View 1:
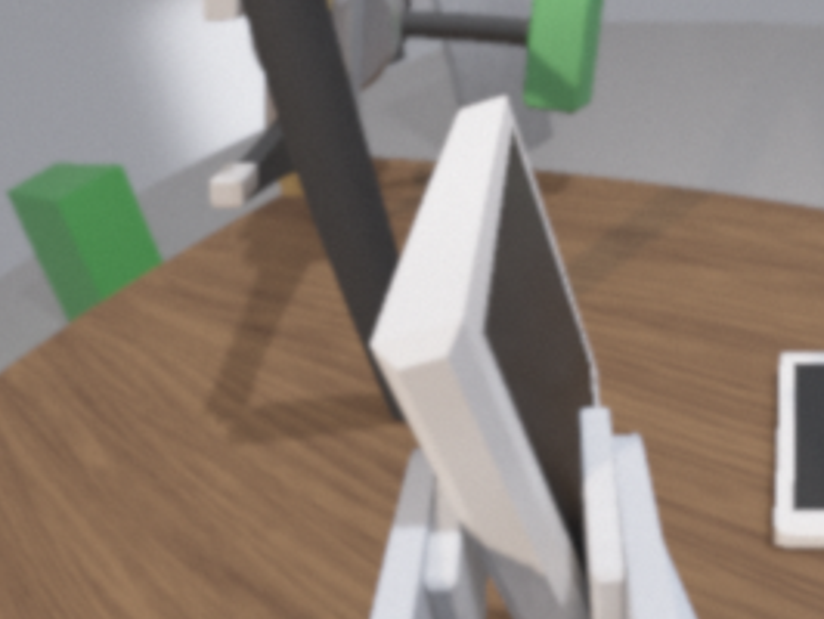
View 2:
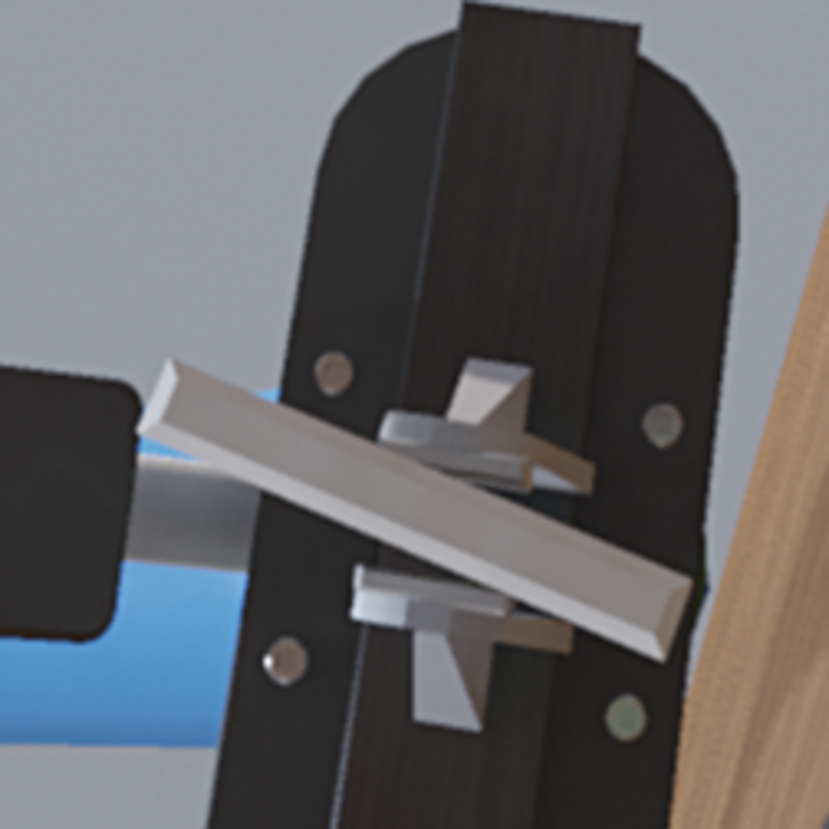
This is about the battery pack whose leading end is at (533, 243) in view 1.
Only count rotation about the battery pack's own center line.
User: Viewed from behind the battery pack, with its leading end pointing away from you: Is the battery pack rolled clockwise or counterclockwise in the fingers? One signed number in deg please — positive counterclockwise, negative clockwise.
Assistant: 13

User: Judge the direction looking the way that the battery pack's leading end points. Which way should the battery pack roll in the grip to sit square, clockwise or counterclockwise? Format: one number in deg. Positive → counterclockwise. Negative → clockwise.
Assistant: -13

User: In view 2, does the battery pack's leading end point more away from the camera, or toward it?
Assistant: Toward

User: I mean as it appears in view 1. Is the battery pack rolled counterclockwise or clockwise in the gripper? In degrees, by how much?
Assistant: 13° counterclockwise
